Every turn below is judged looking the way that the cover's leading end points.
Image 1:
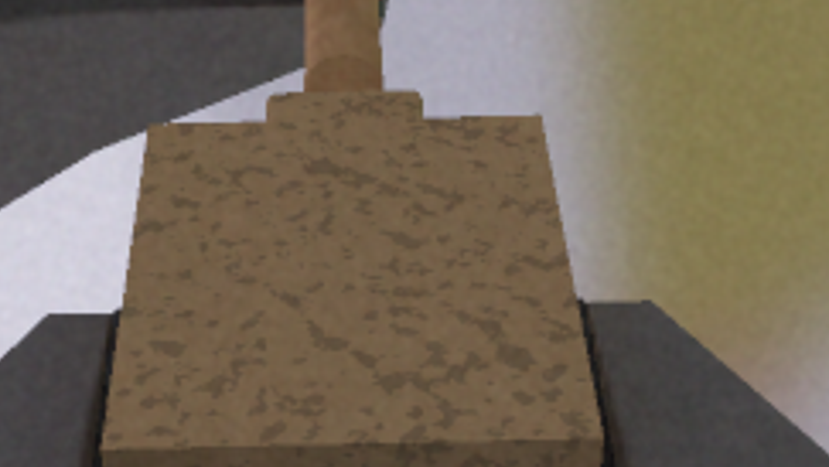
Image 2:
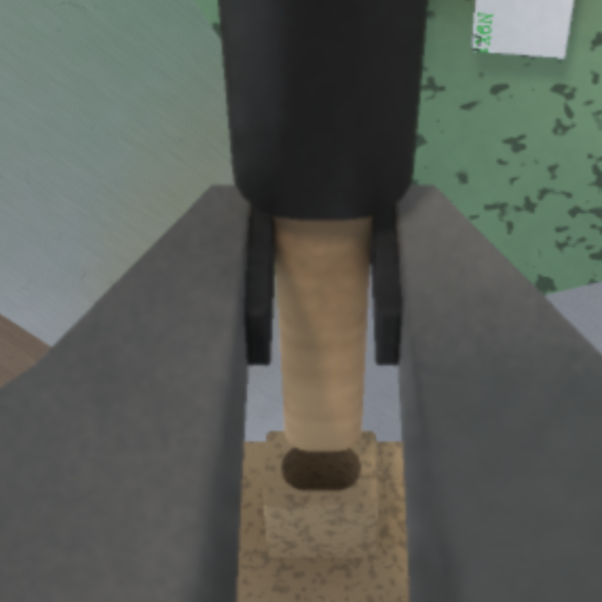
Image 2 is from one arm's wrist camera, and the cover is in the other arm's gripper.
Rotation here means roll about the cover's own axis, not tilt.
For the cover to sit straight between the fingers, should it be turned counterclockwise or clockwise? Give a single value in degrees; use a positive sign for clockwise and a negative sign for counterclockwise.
0.0
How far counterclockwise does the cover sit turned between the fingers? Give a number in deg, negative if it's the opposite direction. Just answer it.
0.0
